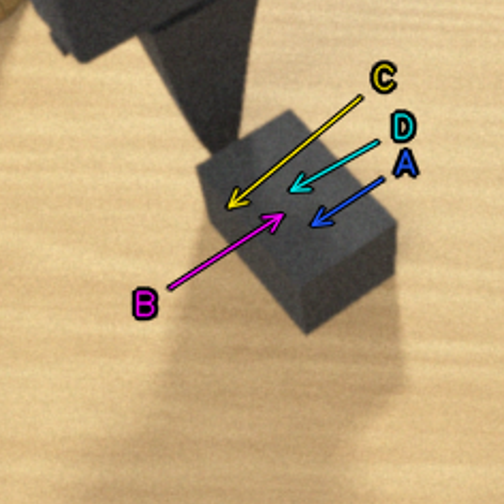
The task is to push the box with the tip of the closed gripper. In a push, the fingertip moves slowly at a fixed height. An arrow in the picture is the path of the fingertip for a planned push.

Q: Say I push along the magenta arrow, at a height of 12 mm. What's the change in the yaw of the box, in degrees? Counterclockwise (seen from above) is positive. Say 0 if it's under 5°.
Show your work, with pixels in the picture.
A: The push goes from [169, 287] to [281, 215].
In the picture, it goes mostly right.
The center of mass is at [297, 221]. Projected to the push's height, it's at [299, 233].
The push's line passes above the center of mass.
Pushing right, above the center of mass, turns it clockwise.
Answer: -33
